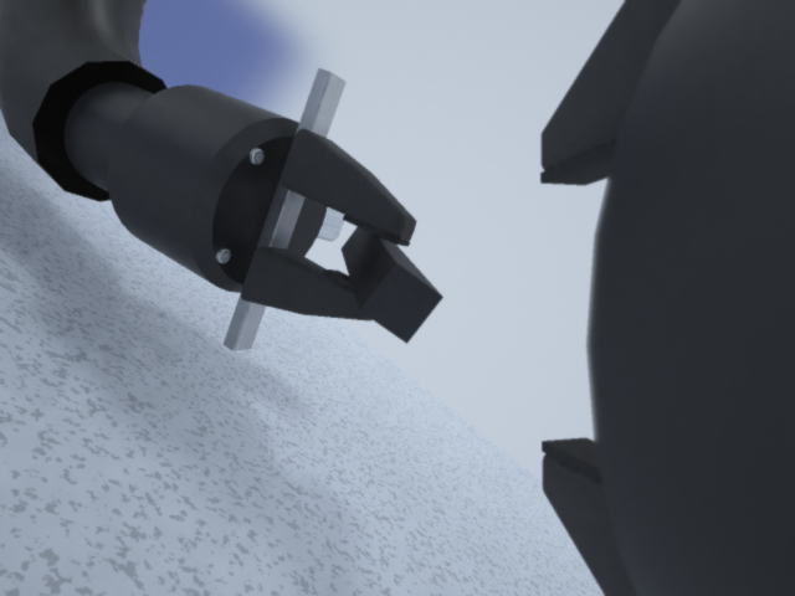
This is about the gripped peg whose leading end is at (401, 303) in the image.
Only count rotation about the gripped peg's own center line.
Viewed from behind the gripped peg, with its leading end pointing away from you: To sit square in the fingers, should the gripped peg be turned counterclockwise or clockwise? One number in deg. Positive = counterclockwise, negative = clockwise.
-16
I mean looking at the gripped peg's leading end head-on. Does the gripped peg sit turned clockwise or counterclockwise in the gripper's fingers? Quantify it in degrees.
clockwise, 16°
